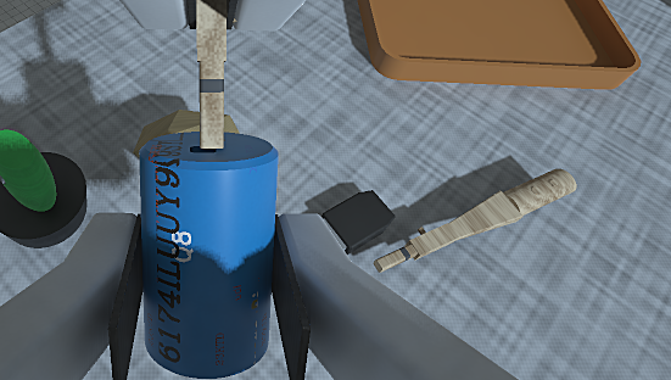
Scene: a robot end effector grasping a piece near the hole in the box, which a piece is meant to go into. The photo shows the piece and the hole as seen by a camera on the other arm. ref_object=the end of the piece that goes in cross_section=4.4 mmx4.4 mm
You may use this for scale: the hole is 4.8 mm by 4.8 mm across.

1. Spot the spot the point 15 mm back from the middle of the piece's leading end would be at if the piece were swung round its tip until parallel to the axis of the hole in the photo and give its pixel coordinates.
[212, 64]
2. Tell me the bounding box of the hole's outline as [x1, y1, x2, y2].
[189, 146, 216, 152]
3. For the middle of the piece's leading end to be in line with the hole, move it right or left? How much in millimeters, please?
2 mm left
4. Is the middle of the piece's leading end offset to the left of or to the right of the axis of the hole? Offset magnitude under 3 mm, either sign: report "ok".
ok
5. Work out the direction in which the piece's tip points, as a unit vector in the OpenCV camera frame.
[0.00, 0.99, 0.16]
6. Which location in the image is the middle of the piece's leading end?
[211, 147]
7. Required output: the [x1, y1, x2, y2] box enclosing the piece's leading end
[199, 145, 223, 148]
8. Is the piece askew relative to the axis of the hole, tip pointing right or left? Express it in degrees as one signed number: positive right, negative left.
1
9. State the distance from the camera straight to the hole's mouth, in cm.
8.7 cm
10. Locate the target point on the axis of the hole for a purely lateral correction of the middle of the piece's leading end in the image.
[203, 147]
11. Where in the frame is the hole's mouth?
[203, 149]
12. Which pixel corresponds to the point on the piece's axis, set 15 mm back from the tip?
[211, 64]
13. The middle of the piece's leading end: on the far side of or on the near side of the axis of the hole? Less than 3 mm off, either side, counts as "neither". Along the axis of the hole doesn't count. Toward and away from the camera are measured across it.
neither
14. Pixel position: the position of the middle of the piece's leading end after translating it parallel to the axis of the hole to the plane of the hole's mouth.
[211, 149]
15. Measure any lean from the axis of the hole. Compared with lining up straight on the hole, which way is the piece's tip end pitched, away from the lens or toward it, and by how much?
Toward the lens, 6°
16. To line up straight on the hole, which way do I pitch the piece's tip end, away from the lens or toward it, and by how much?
Away from the lens, 6°
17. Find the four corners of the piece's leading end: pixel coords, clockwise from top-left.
[199, 145], [222, 145], [223, 148], [199, 148]
